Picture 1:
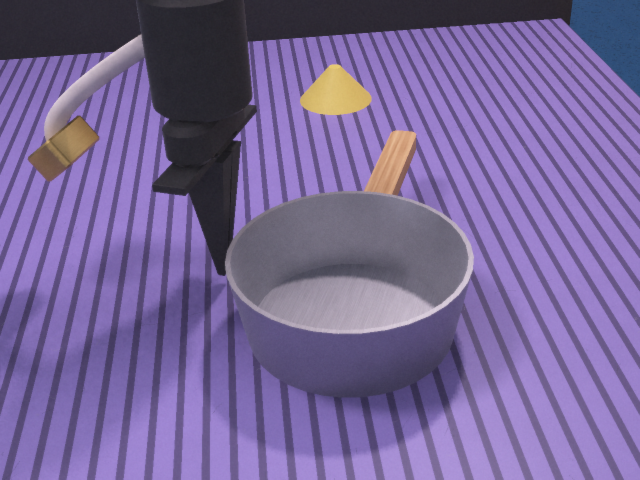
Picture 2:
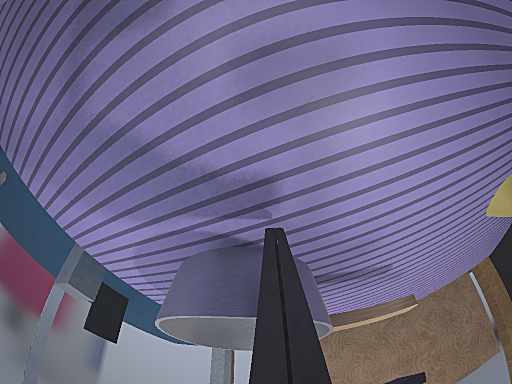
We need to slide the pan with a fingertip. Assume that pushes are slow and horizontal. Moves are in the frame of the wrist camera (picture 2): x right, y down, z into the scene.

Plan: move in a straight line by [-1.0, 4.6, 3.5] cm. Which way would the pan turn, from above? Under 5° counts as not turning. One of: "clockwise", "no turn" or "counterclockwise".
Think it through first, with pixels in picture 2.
The push goes from [273, 230] to [258, 273].
In picture 2, it goes mostly down.
The center of mass is at [250, 304]. Projected to the push's height, it's at [250, 294].
The push's line passes through the center of mass.
Pushing down, through the center of mass, slides it with almost no turn.
Answer: no turn

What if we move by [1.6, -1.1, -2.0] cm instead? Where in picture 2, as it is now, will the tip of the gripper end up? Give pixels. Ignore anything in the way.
[305, 217]

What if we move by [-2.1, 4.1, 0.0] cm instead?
[242, 286]
